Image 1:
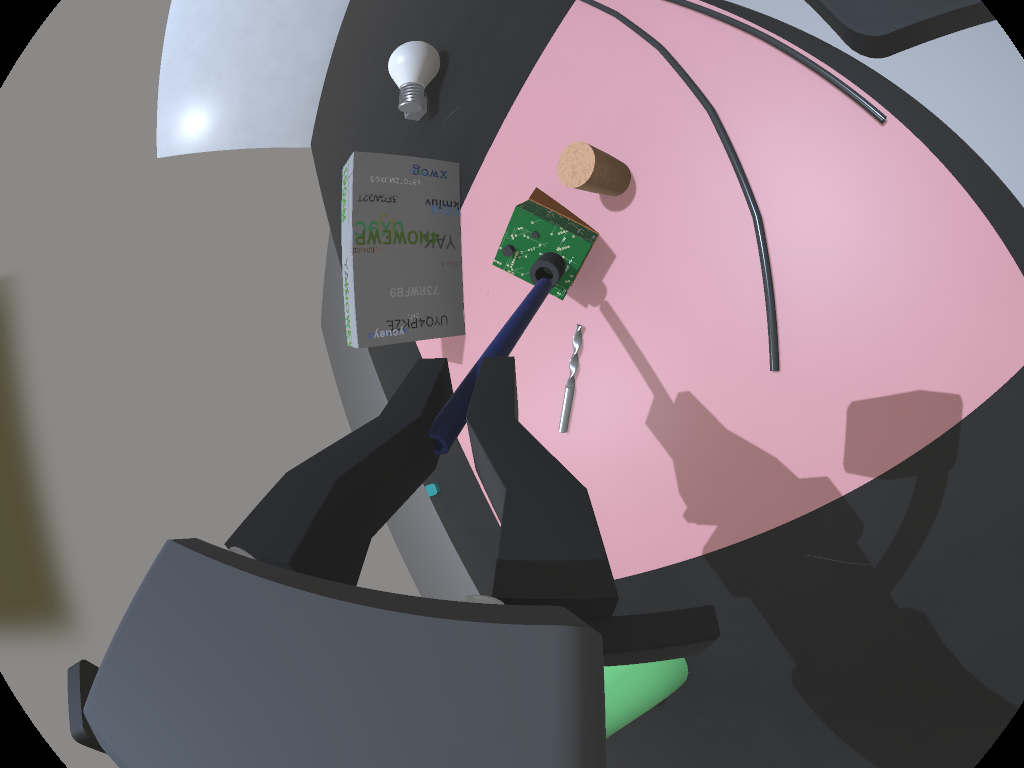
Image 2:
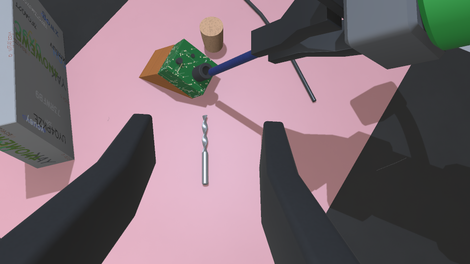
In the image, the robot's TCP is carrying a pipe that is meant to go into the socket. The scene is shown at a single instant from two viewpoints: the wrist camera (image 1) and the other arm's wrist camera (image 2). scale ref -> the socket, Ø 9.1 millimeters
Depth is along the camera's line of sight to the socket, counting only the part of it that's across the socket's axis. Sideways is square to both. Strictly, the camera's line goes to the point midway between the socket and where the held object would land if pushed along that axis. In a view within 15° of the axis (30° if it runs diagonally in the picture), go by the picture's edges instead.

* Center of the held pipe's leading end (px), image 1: (544, 285)
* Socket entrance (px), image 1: (544, 275)
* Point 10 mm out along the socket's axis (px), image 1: (538, 282)
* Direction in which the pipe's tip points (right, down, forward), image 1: [0.30, -0.56, 0.77]
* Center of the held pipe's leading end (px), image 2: (211, 72)
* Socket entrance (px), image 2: (206, 70)
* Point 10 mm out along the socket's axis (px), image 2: (211, 68)
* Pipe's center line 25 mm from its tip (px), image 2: (225, 66)
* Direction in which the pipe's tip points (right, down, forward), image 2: [-0.54, 0.06, 0.84]
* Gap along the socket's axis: 6.9 mm
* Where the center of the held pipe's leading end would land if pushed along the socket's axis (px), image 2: (208, 73)
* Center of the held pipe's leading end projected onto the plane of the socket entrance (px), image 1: (548, 280)
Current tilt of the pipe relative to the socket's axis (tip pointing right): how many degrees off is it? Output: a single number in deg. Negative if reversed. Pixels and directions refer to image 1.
0
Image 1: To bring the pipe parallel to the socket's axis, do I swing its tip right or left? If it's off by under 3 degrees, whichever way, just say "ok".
ok
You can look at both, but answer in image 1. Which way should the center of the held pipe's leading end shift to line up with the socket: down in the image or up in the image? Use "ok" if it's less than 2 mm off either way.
Up
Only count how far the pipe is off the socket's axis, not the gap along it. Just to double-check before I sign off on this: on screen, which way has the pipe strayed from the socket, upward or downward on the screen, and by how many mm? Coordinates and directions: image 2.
Downward, 3.2 mm
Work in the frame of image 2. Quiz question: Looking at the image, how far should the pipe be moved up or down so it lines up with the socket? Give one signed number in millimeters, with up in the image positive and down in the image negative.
+3.2 mm
